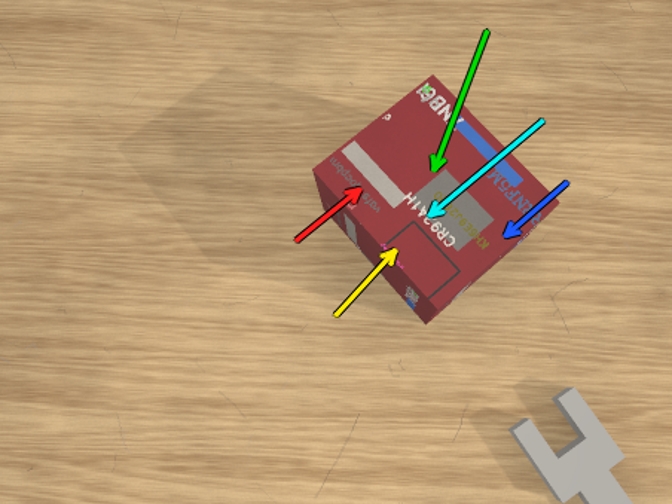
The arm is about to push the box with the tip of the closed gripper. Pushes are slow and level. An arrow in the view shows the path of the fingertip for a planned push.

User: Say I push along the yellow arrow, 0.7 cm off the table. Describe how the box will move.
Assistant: It slides along with almost no turn.
